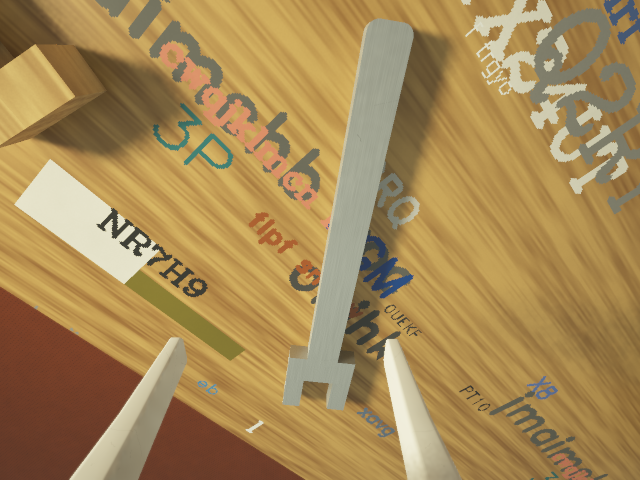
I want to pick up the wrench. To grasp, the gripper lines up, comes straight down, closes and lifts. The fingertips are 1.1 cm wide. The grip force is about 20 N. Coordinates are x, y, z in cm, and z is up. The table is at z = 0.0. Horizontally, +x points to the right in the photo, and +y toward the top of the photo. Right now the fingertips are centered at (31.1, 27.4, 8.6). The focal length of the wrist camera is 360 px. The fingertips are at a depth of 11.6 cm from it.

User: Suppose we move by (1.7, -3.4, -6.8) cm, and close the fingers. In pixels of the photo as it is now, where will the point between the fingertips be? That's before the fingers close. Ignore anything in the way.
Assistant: (331, 303)

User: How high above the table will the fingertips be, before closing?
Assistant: 1.9 cm

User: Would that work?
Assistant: No

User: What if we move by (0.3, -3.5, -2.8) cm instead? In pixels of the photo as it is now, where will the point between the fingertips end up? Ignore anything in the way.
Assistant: (301, 361)

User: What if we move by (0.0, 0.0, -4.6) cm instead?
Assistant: (293, 272)

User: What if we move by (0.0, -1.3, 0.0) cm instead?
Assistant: (286, 378)

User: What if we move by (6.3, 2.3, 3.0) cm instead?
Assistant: (555, 372)

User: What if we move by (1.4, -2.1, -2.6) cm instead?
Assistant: (327, 341)

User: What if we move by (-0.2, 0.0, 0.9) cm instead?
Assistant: (274, 372)

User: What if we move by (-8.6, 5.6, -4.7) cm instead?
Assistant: (52, 139)
